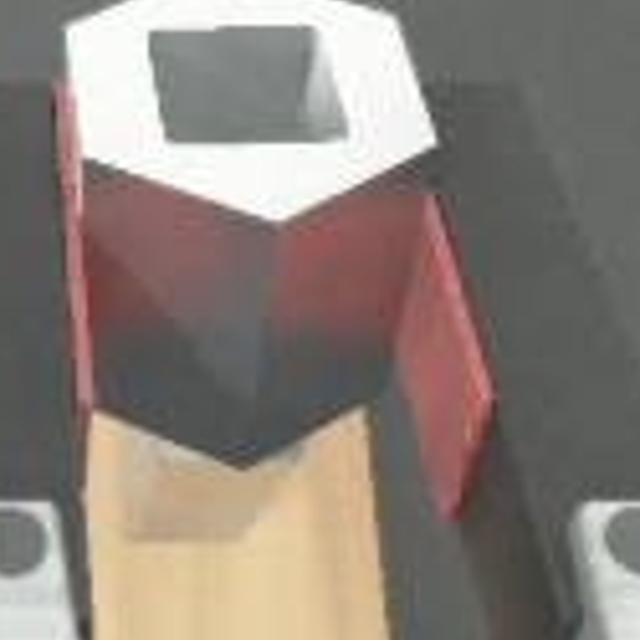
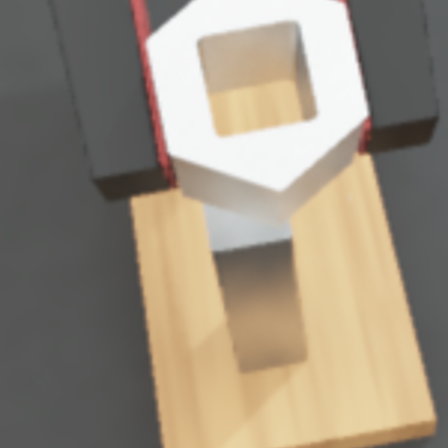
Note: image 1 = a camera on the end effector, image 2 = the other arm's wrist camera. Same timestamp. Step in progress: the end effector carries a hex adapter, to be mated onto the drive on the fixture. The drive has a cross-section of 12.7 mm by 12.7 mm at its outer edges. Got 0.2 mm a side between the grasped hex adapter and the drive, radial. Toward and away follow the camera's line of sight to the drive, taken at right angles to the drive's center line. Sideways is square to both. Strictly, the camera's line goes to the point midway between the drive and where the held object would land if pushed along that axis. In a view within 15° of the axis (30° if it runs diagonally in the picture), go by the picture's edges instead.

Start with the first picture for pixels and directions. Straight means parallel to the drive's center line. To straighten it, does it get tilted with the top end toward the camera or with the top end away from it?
Top toward
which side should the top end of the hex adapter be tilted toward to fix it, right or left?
right
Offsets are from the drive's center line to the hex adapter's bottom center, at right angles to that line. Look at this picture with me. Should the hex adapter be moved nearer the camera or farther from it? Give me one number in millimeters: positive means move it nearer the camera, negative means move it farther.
-2 mm
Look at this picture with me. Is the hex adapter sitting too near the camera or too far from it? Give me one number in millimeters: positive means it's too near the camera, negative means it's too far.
+2 mm
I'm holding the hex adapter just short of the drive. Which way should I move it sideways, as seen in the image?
Right.
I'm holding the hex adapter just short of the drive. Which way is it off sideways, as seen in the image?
Left.
